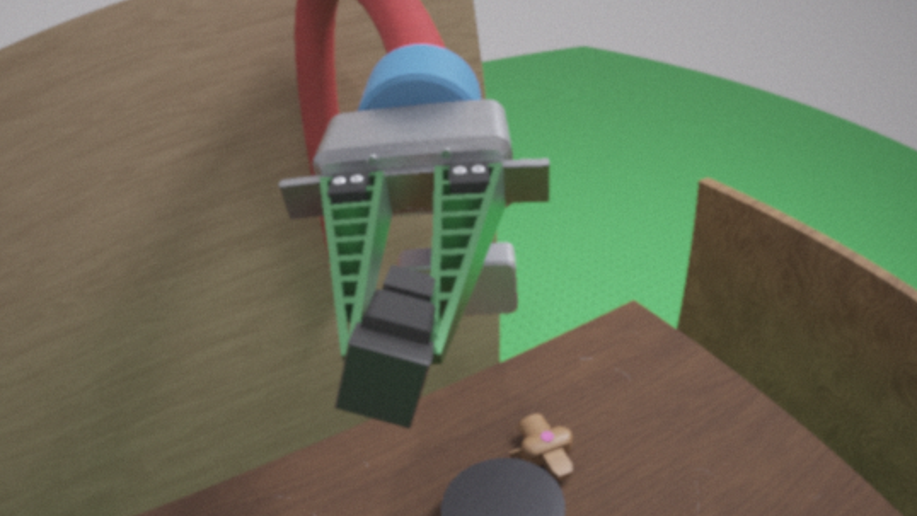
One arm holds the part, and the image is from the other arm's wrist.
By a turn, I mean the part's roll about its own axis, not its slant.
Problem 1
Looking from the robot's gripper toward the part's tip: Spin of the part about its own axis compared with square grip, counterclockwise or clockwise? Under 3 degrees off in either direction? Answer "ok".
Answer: Counterclockwise
